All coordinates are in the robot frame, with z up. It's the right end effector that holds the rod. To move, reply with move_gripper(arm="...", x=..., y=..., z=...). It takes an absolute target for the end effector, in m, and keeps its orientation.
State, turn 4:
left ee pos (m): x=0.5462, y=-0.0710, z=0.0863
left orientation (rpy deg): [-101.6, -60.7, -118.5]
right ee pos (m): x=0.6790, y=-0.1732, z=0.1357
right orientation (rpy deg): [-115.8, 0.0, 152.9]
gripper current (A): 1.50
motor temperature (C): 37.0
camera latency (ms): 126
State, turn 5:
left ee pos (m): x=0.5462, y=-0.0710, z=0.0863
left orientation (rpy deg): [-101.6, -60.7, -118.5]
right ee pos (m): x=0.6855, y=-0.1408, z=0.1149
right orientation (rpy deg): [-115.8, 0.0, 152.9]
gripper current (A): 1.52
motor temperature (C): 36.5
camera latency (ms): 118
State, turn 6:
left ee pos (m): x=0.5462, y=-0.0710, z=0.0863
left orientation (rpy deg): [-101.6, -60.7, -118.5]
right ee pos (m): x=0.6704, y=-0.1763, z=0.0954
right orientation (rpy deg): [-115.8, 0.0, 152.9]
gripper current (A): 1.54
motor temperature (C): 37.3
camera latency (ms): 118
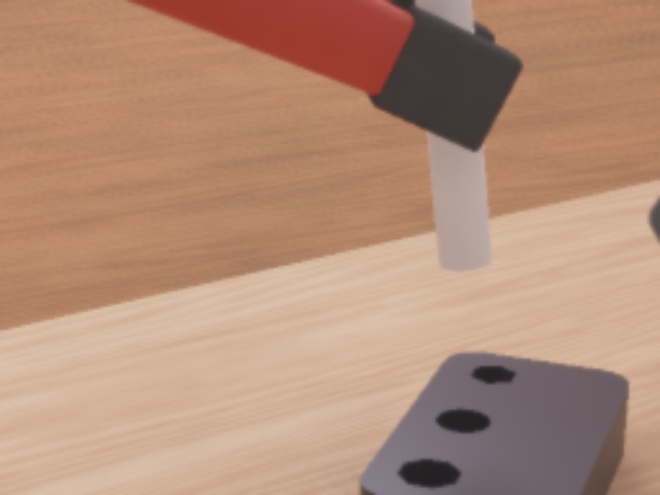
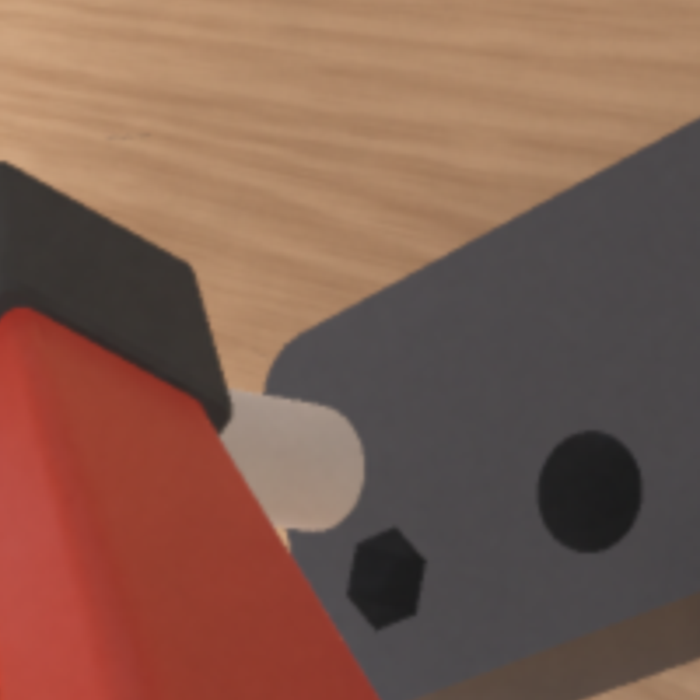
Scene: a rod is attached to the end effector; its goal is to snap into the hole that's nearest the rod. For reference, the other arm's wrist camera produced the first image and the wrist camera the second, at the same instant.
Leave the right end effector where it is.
move_gripper(arm="right", x=0.6704, y=-0.1763, z=0.0954)
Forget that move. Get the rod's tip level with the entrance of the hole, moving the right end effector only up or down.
move_gripper(arm="right", x=0.6704, y=-0.1763, z=0.0659)
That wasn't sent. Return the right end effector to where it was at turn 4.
move_gripper(arm="right", x=0.6790, y=-0.1732, z=0.1357)
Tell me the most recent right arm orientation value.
[-115.8, 0.0, 152.9]
